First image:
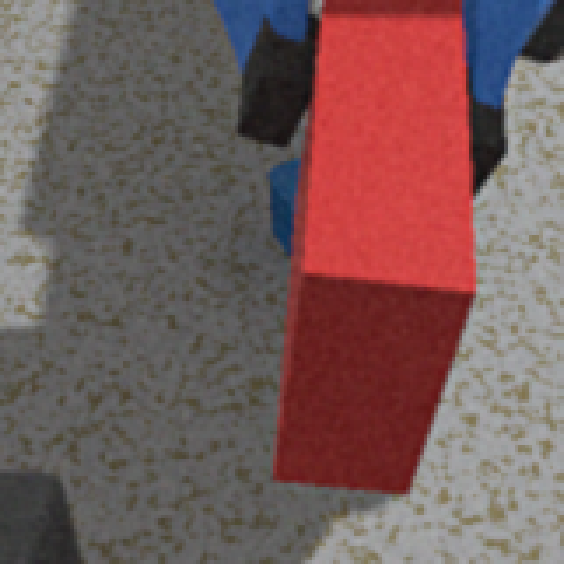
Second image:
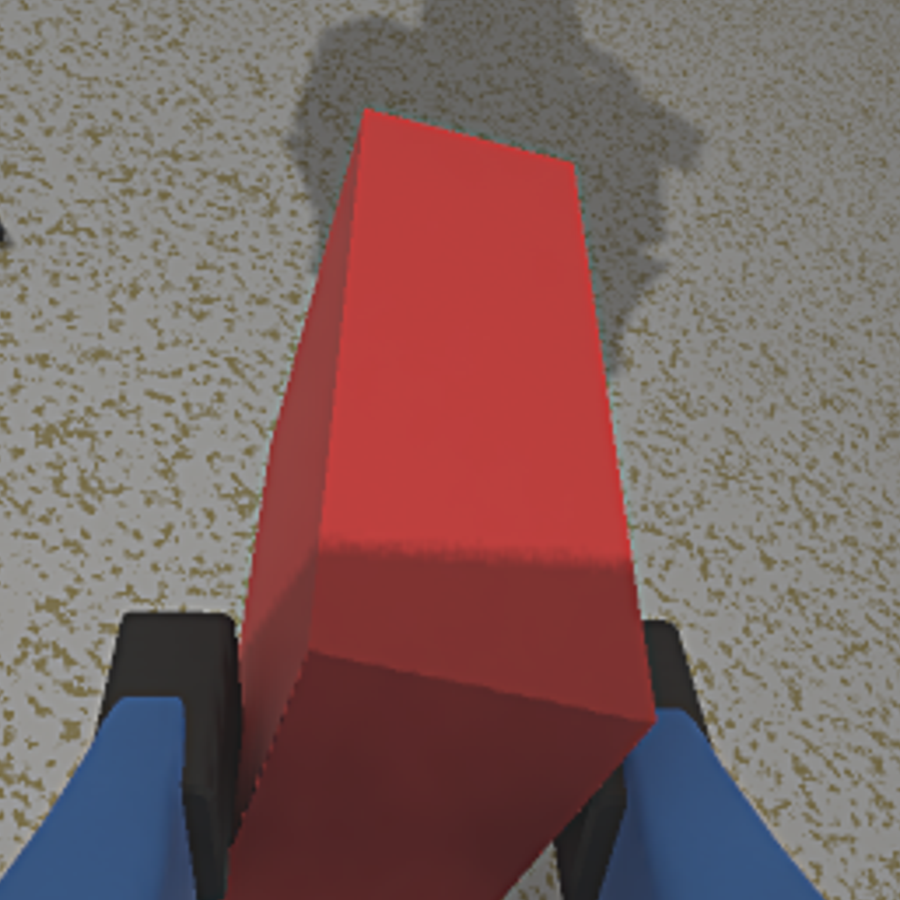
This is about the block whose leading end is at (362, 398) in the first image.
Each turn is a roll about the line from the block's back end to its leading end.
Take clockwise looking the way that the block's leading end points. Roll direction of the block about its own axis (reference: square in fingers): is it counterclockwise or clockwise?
Clockwise

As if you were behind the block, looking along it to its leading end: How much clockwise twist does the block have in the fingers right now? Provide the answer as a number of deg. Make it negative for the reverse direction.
+14
